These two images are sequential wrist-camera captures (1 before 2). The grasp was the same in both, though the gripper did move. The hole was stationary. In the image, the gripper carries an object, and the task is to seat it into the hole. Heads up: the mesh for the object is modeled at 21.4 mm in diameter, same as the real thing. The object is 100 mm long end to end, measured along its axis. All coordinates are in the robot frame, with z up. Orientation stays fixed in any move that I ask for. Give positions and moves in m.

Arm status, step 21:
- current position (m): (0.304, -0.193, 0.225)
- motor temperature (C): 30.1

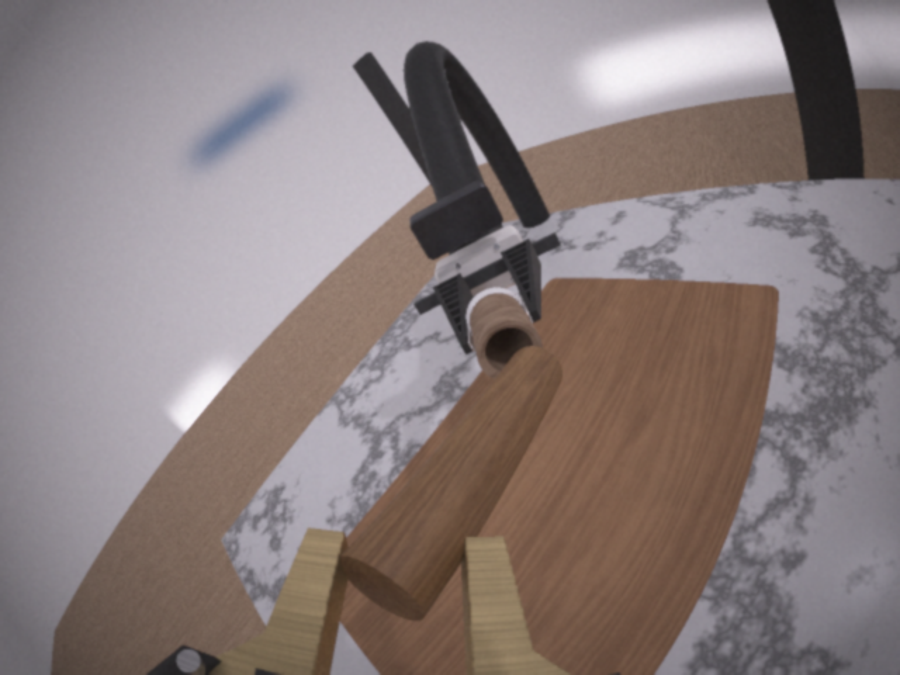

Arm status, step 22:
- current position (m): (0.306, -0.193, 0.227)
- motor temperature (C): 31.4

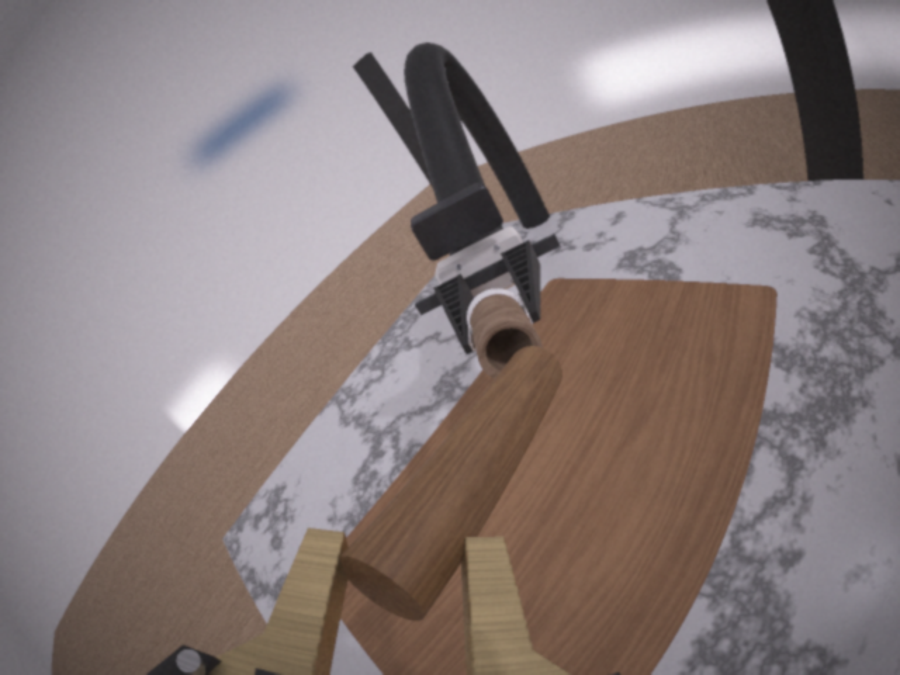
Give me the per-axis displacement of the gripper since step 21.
(0.002, 0.000, 0.002)
